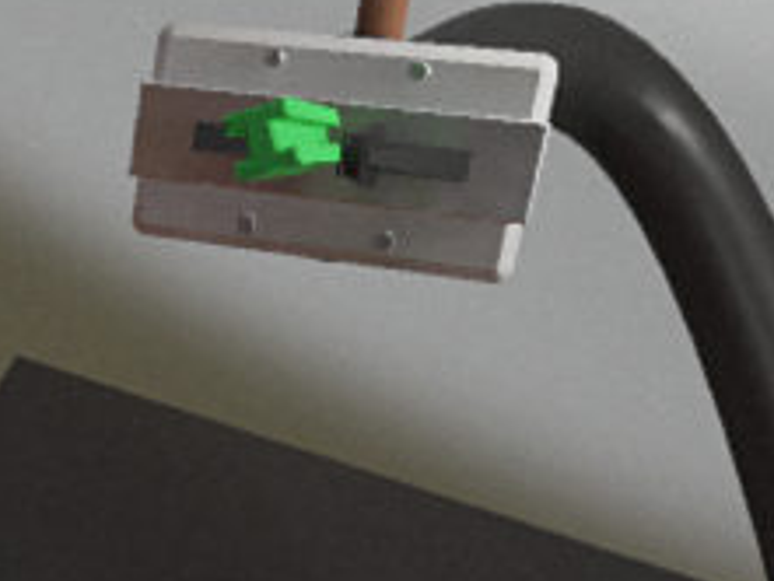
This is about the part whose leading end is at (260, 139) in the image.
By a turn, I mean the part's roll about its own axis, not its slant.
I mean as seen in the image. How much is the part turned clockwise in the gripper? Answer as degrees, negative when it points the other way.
-23

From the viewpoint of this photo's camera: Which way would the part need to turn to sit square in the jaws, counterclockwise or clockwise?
Clockwise

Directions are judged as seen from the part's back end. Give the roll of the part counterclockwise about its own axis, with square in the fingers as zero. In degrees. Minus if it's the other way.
-23

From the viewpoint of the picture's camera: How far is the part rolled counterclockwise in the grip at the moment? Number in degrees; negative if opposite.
23
